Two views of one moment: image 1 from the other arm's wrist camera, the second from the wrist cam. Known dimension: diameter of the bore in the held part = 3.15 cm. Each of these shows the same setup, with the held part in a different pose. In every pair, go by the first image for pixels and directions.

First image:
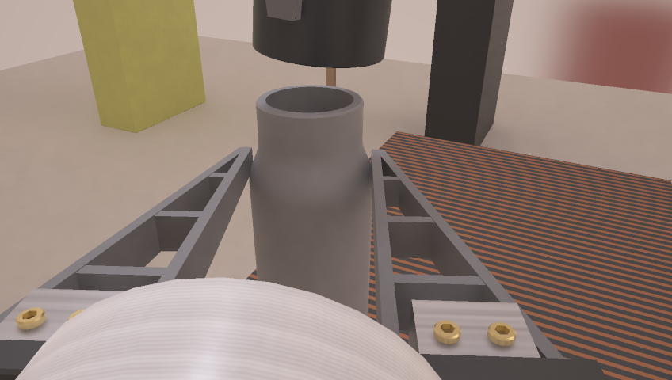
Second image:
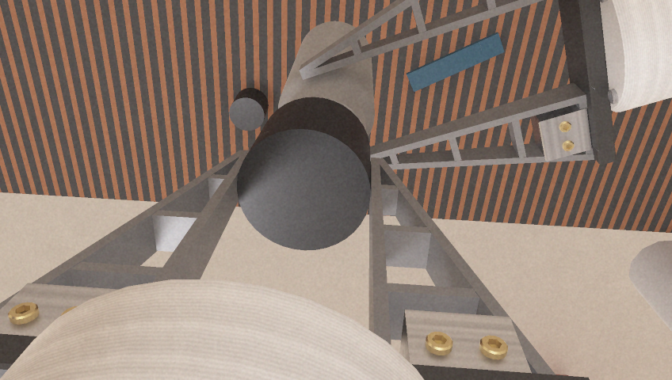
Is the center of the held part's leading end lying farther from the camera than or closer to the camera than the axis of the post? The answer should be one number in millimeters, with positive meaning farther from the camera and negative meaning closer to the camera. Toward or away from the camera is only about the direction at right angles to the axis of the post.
0.3
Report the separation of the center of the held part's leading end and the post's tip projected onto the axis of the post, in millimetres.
13.6 mm

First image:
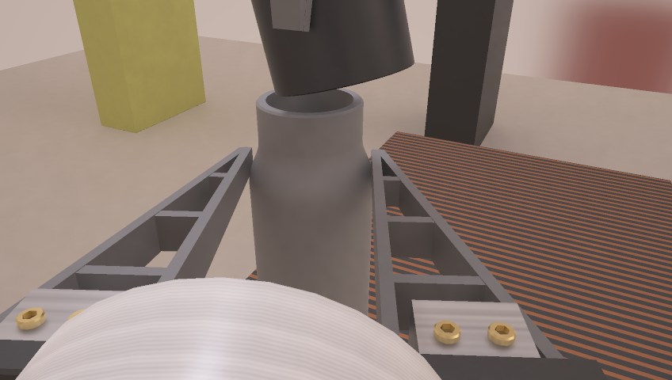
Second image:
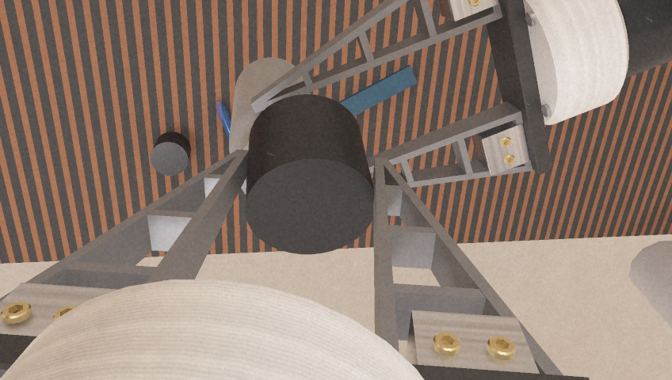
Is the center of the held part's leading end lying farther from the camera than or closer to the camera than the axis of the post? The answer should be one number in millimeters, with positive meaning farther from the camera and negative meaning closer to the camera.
-12.8
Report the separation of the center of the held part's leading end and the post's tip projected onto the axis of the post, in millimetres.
9.2 mm

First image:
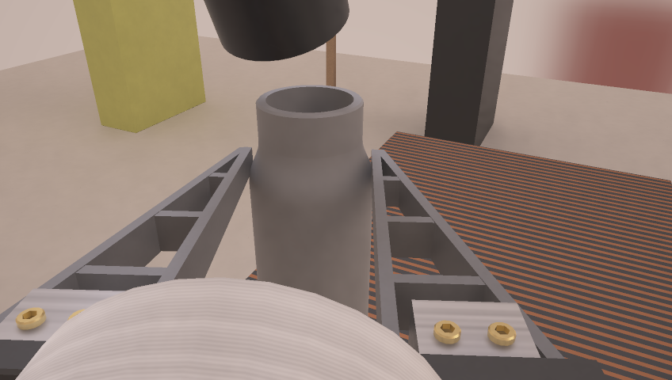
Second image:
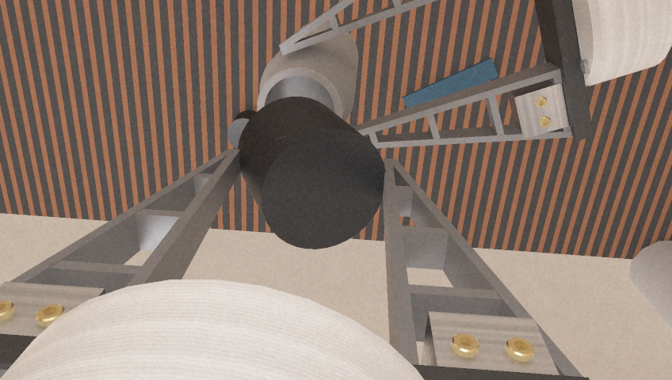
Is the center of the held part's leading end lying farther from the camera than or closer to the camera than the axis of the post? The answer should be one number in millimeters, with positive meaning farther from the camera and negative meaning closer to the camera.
3.1
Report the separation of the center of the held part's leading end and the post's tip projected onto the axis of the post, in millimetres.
20.8 mm

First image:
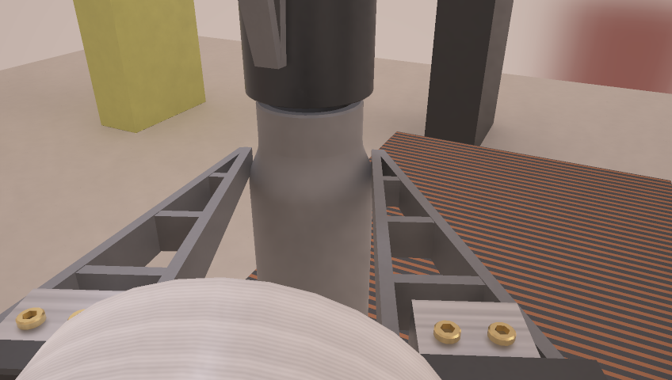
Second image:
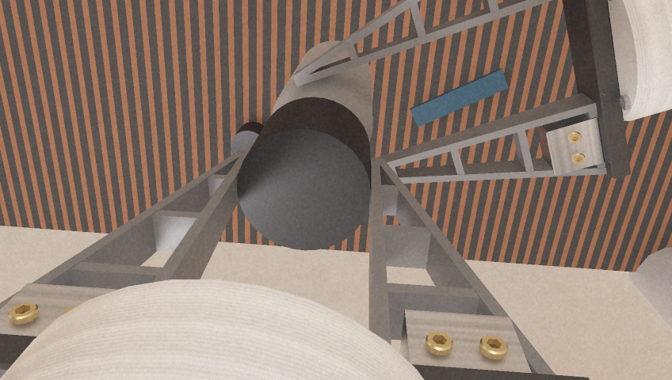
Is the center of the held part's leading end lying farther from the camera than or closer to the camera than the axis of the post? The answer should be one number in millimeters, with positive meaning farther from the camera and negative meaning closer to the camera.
0.0
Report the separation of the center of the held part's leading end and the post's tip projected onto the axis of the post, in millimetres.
2.8 mm
